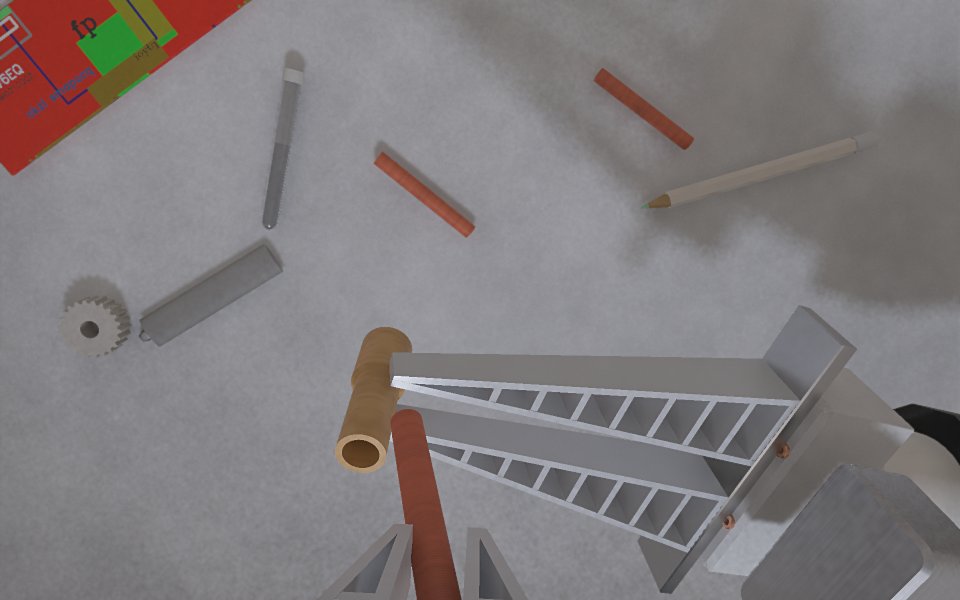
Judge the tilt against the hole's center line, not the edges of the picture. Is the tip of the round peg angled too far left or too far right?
Too far left
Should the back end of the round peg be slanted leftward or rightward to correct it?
It should be slanted leftward.
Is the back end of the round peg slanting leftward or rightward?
It slants rightward.
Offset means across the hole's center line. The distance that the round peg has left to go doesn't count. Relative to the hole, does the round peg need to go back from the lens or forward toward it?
Back from the lens, 17.0 mm.
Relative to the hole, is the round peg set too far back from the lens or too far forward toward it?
Too far forward toward the lens, 17.0 mm.
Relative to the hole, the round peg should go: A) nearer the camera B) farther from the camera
B
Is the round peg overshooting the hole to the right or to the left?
right
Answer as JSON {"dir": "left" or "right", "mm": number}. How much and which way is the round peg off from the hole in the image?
{"dir": "right", "mm": 9.3}
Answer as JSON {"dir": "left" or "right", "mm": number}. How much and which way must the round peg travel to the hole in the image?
{"dir": "left", "mm": 9.3}
